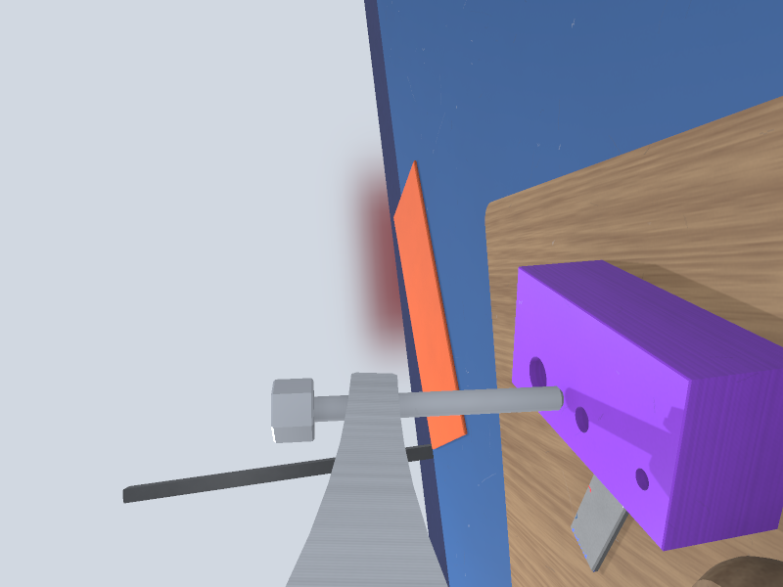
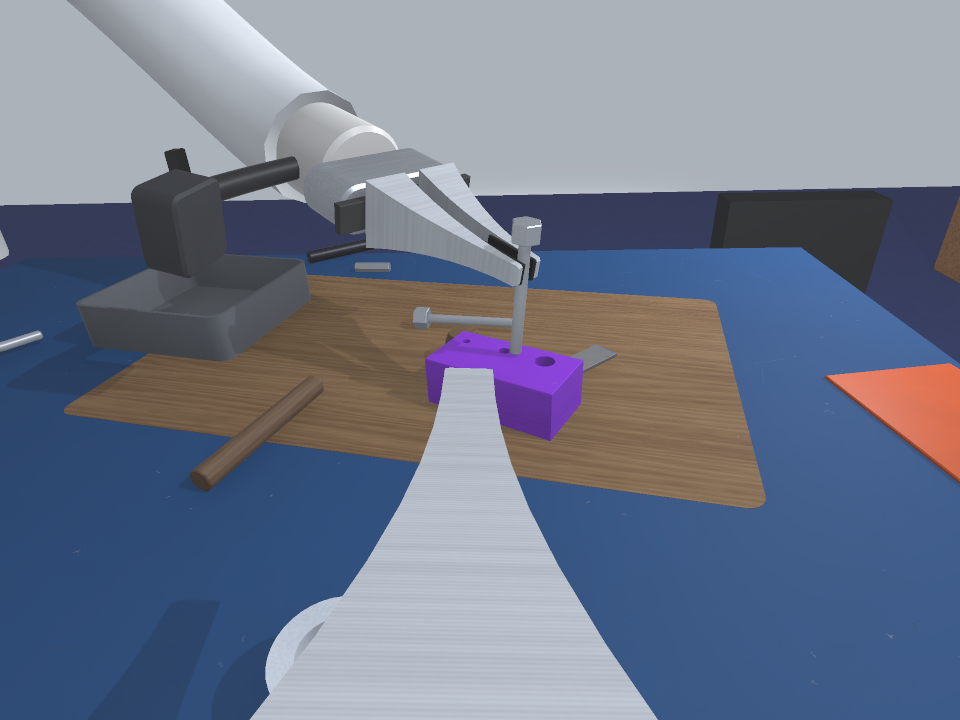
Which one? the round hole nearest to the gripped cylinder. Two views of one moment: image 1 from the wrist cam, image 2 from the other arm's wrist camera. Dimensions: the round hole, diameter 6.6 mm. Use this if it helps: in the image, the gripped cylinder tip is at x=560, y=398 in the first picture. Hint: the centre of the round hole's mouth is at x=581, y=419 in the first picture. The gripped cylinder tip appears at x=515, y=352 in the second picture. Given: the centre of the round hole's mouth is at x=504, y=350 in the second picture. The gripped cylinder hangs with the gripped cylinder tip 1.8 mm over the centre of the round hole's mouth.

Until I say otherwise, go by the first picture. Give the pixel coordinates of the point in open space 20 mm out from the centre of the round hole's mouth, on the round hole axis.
x=507, y=429

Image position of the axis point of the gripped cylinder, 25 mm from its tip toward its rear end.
x=467, y=402

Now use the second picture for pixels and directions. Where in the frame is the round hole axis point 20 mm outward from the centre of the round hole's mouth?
x=503, y=318

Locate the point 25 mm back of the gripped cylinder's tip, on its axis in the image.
x=518, y=312

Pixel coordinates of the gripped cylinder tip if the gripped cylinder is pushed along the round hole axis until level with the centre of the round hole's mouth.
x=515, y=355

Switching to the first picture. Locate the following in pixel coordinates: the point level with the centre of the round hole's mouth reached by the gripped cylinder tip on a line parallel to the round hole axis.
x=566, y=397

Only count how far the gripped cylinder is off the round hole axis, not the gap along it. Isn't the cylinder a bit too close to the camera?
No

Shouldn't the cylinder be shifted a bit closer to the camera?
Yes

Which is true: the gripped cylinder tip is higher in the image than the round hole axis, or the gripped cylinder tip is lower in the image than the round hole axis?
higher

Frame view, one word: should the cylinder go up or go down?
down

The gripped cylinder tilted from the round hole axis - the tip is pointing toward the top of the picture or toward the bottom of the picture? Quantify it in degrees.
down, 5°

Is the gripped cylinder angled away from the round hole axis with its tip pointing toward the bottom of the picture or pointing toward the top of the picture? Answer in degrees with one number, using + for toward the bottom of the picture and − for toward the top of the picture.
5

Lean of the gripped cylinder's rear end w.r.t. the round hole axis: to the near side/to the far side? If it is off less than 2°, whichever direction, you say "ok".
far side

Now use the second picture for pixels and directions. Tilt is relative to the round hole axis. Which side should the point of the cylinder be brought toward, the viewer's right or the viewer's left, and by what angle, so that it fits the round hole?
The viewer's right, 5°

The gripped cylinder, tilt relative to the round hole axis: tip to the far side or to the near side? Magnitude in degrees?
far side, 4°

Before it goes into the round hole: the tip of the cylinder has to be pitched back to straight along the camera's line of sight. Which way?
Toward the lens
